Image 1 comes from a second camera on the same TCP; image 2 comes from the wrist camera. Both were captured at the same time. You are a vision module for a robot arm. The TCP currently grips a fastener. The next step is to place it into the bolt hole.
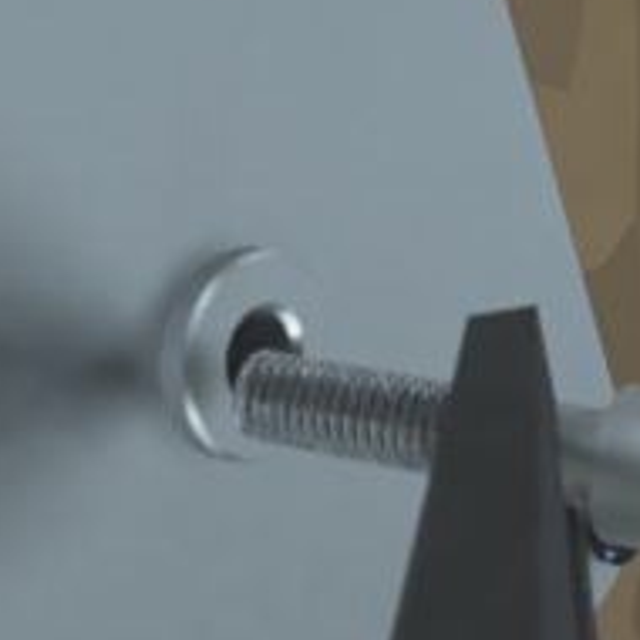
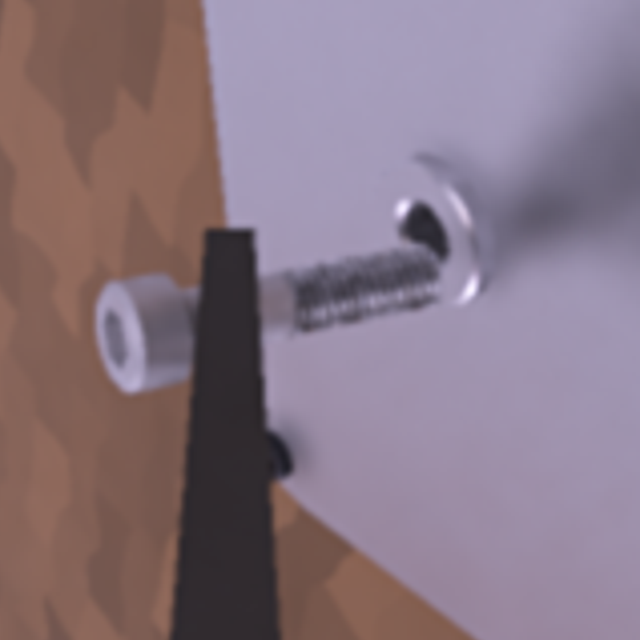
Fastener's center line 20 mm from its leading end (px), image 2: (227, 315)

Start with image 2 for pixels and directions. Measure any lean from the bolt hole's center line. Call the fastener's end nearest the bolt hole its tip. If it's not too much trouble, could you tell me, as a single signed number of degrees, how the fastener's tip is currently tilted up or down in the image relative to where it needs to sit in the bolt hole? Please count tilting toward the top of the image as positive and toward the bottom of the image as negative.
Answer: -12°

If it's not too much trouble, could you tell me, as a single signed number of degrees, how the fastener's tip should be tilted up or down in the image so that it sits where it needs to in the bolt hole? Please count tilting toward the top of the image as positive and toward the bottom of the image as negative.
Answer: +12°
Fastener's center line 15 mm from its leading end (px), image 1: (463, 433)
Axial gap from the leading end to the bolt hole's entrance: 4 mm

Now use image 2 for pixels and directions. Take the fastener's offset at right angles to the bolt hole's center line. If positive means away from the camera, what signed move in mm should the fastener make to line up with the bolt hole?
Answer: +3 mm

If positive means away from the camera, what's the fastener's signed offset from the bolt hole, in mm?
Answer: -3 mm

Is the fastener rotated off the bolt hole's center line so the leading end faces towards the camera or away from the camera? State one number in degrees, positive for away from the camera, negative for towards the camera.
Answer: -2

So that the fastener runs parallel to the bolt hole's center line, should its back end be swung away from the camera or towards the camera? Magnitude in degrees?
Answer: 2 degrees towards
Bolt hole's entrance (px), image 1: (265, 357)

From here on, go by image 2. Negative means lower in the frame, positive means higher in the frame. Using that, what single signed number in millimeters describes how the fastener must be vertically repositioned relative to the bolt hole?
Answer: +3 mm

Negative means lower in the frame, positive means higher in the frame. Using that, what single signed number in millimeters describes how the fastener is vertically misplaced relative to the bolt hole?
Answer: -3 mm
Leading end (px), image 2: (425, 275)
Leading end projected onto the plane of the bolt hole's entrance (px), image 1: (216, 386)
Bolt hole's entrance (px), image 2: (422, 235)
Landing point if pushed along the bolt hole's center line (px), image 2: (457, 260)
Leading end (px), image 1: (257, 394)
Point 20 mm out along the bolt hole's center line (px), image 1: (498, 396)
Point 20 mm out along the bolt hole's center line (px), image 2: (250, 314)
